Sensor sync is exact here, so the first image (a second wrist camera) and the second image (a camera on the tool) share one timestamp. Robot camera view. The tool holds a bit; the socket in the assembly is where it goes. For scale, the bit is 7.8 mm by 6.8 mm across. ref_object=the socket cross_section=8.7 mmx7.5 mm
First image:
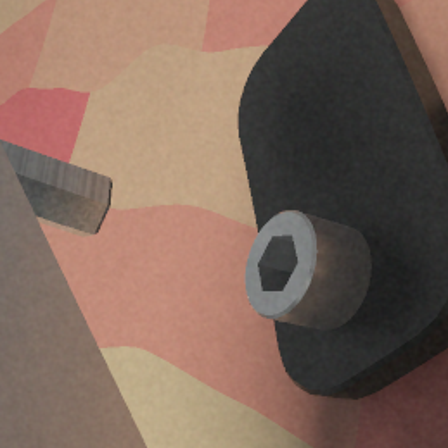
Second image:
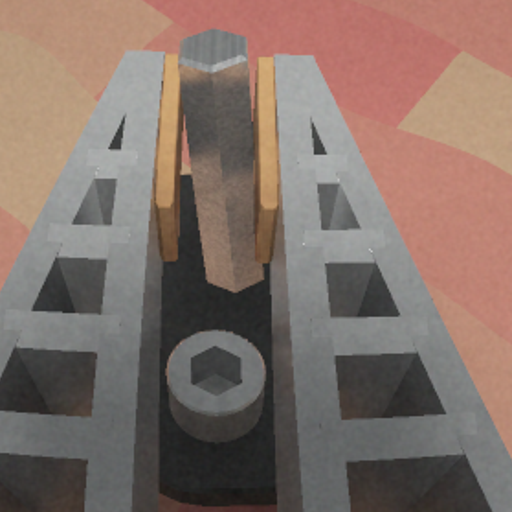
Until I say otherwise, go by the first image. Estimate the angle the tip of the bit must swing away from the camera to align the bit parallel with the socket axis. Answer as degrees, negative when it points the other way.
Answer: 9
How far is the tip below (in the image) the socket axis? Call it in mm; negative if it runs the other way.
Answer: -0.7
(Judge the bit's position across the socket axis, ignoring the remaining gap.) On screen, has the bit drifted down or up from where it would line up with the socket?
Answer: Up
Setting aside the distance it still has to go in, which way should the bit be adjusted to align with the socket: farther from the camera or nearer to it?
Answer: Farther
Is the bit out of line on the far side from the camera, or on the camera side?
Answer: On the camera side, 2.7 mm.
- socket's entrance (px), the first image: (277,263)
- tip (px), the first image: (100,209)
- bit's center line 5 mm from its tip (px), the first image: (60,195)
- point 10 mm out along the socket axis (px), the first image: (216,247)
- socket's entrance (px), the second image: (215,370)
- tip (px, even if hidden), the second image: (235,271)
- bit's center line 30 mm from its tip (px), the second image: (214,68)
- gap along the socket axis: 28.1 mm
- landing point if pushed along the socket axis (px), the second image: (232,377)
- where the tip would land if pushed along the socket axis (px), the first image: (290,261)
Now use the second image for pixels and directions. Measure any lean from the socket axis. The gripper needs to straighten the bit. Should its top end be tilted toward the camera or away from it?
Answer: toward
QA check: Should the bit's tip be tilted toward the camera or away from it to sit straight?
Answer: The tip should be tilted 7° away from the camera.
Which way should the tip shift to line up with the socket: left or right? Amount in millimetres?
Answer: left, 2.5 mm
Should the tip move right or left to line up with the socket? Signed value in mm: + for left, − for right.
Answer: 2.5
